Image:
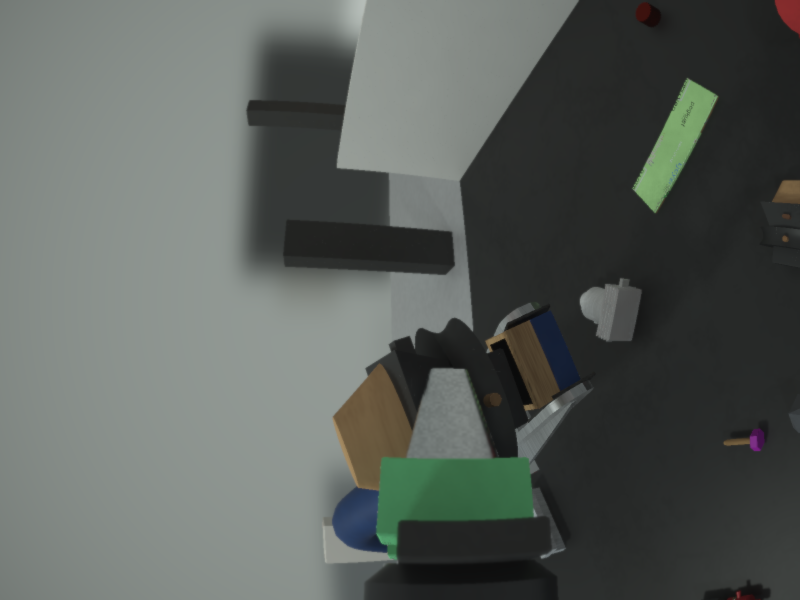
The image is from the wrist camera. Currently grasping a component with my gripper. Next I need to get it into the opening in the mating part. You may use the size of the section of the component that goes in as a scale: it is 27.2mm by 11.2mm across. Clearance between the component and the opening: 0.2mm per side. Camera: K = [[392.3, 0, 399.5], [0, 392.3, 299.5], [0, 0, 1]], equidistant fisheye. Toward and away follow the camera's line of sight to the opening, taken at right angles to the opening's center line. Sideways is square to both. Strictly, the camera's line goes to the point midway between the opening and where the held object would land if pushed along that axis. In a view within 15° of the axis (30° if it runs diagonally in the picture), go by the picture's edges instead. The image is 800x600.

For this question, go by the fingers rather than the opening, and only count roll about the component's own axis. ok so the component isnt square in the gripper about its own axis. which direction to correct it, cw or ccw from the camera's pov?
ccw

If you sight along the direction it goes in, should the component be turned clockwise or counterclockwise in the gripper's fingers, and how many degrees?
Counterclockwise, 28 degrees

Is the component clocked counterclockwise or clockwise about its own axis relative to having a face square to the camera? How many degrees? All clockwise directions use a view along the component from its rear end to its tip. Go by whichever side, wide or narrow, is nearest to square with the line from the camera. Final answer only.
7 deg clockwise

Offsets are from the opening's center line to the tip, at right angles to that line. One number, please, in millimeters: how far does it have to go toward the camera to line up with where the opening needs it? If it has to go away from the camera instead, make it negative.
-11.3 mm

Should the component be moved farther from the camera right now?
Yes

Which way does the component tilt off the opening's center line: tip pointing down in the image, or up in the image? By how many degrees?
3 deg down

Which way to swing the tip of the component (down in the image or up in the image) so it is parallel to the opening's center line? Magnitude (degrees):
3 deg up

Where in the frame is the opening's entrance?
(511, 373)

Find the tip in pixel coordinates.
(507, 386)

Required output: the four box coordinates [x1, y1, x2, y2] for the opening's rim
[489, 338, 533, 406]

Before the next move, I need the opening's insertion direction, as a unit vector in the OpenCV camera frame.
[0.87, -0.29, 0.40]

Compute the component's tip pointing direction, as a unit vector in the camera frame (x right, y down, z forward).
[0.89, -0.23, 0.40]

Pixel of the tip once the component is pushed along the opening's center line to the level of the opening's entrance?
(530, 373)

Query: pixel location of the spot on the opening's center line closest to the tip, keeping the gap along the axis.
(488, 385)

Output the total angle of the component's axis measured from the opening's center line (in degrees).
3
